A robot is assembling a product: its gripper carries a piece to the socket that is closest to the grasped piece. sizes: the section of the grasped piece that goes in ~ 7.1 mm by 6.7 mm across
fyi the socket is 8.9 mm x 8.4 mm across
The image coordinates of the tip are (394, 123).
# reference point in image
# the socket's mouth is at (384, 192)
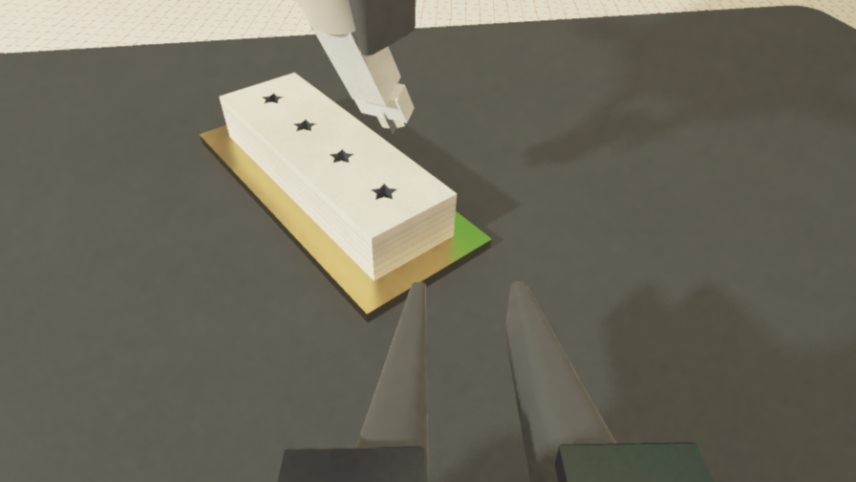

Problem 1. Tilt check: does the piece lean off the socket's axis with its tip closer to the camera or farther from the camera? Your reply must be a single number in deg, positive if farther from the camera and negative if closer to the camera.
22
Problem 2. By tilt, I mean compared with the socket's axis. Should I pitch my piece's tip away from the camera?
No.
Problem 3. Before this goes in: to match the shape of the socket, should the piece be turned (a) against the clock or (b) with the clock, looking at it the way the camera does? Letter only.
b
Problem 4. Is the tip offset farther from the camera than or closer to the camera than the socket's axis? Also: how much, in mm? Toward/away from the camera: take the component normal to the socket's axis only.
farther, 3.0 mm
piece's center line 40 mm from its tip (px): (346, 27)
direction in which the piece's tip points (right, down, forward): [0.22, 0.38, 0.90]
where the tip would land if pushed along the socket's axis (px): (395, 186)
